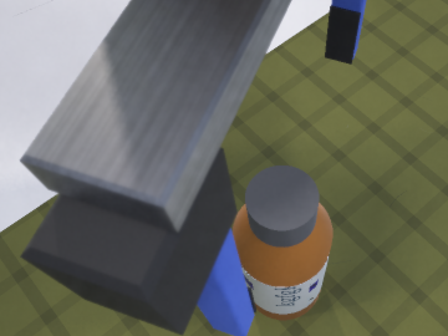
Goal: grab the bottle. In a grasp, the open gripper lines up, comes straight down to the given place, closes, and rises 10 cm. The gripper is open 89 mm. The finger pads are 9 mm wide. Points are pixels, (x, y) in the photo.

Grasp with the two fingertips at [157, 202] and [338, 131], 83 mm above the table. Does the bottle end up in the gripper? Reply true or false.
false
